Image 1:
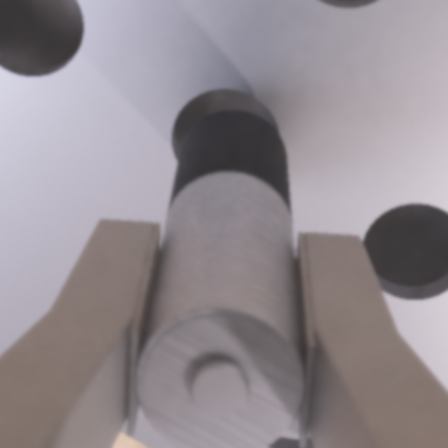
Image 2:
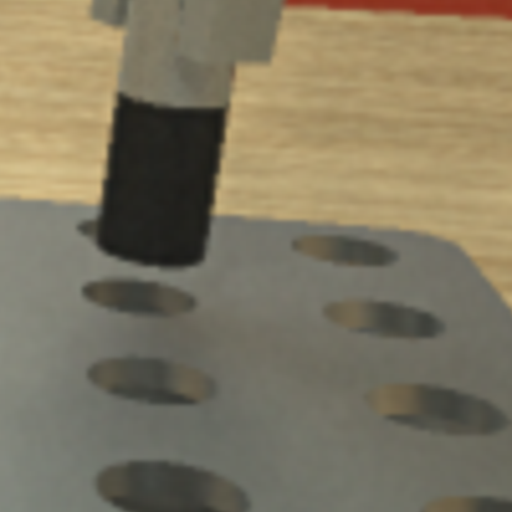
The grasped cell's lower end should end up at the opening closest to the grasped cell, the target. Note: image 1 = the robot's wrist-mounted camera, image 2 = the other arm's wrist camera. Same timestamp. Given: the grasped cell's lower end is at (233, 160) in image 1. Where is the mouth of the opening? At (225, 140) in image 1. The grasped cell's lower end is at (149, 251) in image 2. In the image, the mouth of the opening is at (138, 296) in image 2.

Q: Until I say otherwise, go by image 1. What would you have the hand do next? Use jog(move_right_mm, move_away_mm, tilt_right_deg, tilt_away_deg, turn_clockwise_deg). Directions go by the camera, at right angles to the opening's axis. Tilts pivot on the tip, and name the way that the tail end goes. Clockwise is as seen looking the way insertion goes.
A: jog(-1.8, 0.2, -2, 2, 0)
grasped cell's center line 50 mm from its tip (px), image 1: (224, 313)
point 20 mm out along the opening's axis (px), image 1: (217, 188)
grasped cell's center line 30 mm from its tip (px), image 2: (175, 80)
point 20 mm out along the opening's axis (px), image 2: (149, 185)
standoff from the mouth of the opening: 8.7 mm
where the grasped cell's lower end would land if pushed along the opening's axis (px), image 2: (144, 300)
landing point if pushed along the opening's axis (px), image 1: (236, 140)
